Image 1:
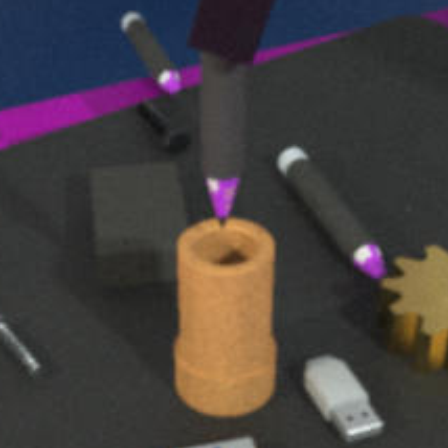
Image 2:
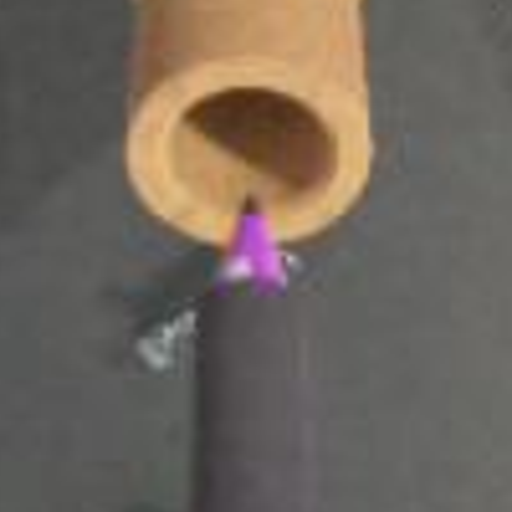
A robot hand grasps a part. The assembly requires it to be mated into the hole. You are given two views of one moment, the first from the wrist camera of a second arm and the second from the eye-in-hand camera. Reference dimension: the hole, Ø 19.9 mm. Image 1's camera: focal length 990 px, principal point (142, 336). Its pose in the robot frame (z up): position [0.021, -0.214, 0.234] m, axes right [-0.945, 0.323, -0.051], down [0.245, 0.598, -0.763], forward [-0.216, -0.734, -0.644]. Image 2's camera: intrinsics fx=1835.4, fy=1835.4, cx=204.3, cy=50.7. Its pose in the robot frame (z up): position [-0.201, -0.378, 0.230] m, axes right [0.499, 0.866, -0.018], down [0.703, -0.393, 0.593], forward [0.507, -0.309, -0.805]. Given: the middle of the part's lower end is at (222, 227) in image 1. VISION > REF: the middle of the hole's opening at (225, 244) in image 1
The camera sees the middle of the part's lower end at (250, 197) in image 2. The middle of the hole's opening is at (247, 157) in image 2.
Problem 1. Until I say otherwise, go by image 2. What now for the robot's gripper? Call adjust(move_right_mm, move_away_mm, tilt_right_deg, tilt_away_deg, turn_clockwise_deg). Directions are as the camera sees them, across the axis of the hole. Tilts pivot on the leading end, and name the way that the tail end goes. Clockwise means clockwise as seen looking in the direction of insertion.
adjust(-0.3, -0.9, 0, 0, 0)
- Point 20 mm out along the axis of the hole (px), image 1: (225, 188)
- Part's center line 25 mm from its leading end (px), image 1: (222, 154)
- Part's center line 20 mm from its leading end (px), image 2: (249, 317)
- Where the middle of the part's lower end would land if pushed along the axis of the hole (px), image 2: (249, 162)
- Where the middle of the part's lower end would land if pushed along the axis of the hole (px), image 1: (222, 244)
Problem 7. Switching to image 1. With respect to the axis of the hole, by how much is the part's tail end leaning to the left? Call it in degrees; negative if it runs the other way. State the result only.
0
